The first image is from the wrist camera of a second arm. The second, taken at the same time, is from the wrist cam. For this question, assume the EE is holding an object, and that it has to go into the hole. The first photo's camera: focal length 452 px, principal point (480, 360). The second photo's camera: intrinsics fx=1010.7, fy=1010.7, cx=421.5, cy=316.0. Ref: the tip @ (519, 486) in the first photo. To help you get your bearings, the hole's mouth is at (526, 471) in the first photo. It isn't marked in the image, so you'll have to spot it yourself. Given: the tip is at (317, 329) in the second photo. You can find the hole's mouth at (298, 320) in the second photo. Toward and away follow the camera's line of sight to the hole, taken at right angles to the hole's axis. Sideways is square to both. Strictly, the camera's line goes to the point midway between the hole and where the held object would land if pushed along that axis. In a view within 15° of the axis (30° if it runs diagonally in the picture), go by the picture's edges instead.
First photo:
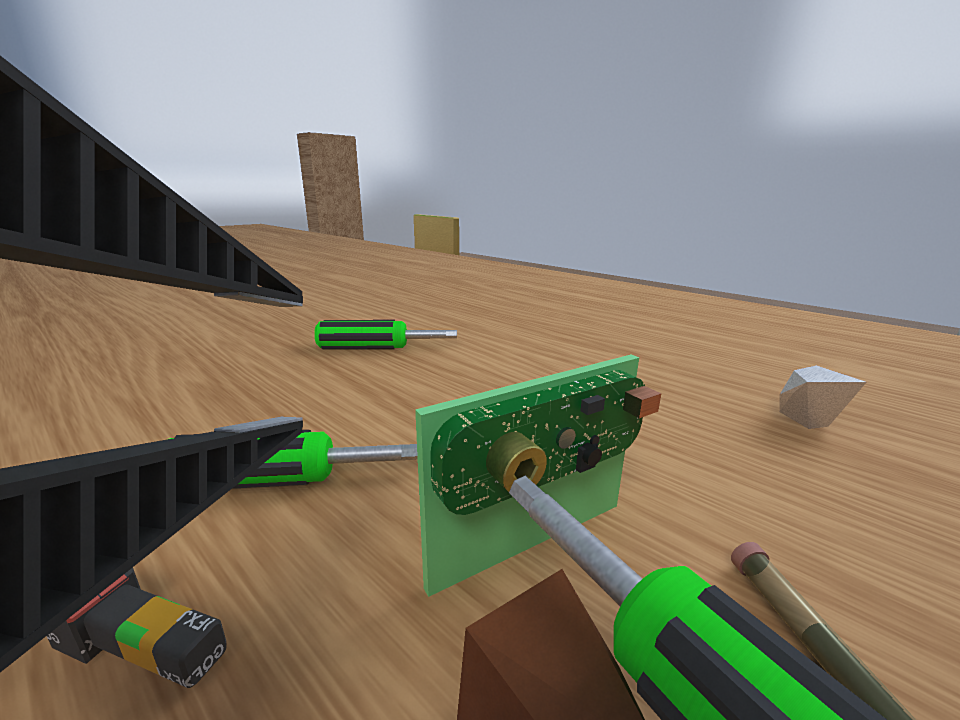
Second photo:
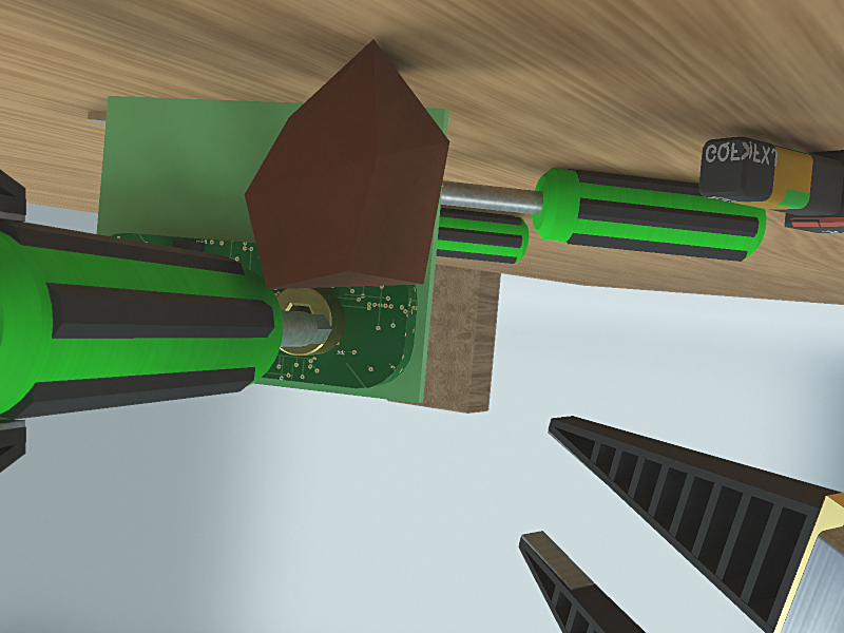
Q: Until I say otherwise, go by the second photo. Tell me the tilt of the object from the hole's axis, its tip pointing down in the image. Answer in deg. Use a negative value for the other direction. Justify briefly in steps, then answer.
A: Tip at (317, 329)
50 mm back along its center line: (221, 327)
If it were straight, that would be at (221, 330)
The difference has a component of 3.3 px up in the image
At about 5.28 px/mm, that's 3.3 / 5.28 = 0.6 mm
Its tail end leans asin(0.6 / 50) = 1° that way, so its tip points down in the image
Answer: 1

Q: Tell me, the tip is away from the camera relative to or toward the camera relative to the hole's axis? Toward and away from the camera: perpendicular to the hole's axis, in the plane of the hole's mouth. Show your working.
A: The second photo: tip at (317, 329), hole at (298, 320)
The first photo: tip at (519, 486), hole at (526, 471)
Let g be the gap along the axis, d the offset away from the second photo's camera, and s the offset downward in the second photo
s ≈ 2.0 mm
In the second photo it looks -4.4 mm out along the axis: 0.38 g + 0.93 d - 0.01 s = -4.4
In the first photo it looks 1.2 mm out along the axis: 0.77 g + 0.37 d - 0.52 s = 1.2
Solving: g = 6.4 mm, d = -7.3 mm
Answer: toward

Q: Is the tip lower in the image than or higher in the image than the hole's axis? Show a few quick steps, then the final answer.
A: Tip at (317, 329), hole at (298, 320)
Gap along the axis ≈ 6.5 mm
Pushed straight in, it lands at (327, 329)
Its miss has a component of 8.3 px down in the image
Scale that way ≈ 4.09 px/mm
Offset = 8.3 / 4.09 = 2.0 mm
Answer: lower

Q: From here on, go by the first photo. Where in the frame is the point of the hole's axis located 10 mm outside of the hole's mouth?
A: (546, 488)

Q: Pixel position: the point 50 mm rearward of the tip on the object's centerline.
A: (658, 618)

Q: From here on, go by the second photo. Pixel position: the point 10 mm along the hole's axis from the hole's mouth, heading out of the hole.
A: (282, 320)

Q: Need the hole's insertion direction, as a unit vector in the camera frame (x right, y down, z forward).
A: [0.26, 0.01, 0.96]

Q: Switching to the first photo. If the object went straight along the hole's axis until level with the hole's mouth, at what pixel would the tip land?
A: (506, 475)

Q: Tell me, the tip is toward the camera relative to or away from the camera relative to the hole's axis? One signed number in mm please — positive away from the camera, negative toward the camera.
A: -5.9
